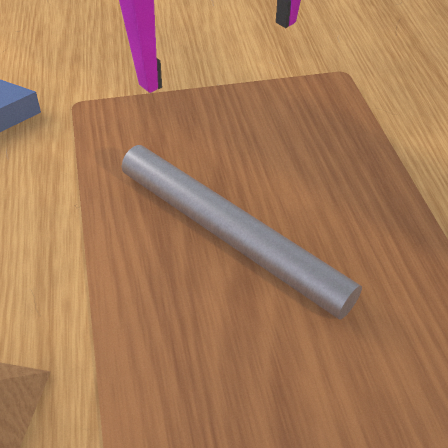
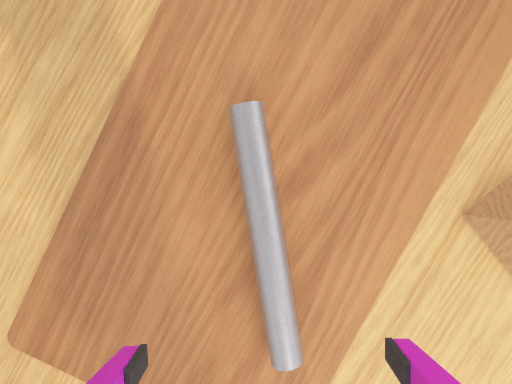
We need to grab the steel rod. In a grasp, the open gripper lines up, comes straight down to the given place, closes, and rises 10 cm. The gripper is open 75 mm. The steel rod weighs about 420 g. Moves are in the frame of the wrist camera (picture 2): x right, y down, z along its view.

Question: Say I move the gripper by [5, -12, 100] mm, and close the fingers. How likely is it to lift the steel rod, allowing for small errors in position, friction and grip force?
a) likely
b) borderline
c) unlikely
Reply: b
